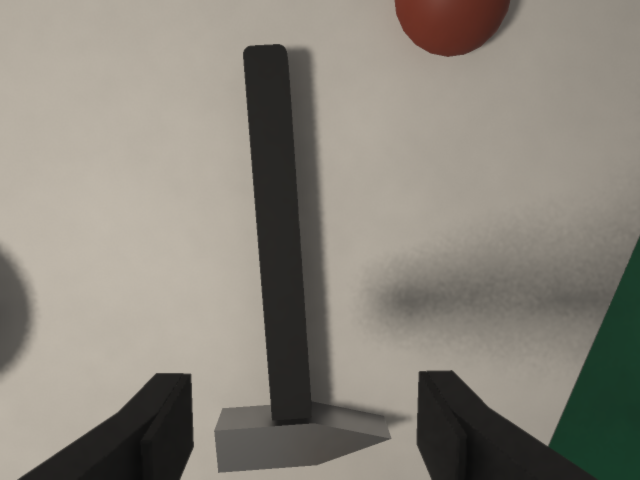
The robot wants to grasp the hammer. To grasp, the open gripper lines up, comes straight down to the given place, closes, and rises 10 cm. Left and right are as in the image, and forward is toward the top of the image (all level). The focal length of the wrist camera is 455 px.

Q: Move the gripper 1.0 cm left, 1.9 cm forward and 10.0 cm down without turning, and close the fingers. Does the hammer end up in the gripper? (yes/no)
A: yes

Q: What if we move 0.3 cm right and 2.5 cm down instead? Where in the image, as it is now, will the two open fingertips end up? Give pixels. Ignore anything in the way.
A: (220, 372) and (408, 371)
